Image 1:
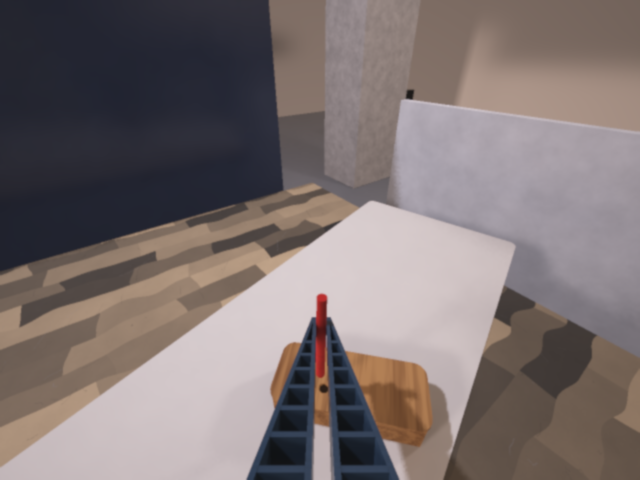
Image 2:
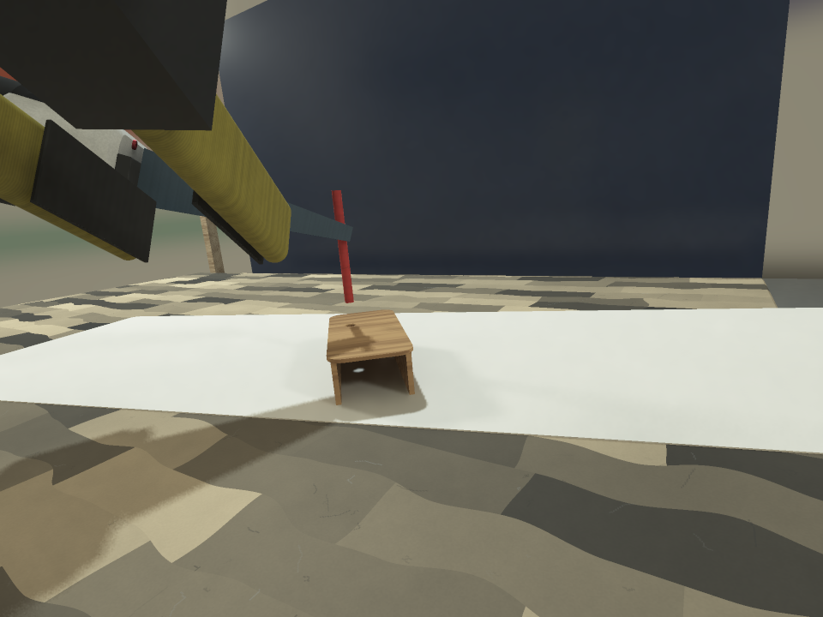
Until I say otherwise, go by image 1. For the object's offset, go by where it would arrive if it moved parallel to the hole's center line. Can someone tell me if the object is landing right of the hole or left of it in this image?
It's landing left of it.
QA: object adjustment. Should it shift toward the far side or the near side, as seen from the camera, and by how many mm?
Near side, 1.6 mm
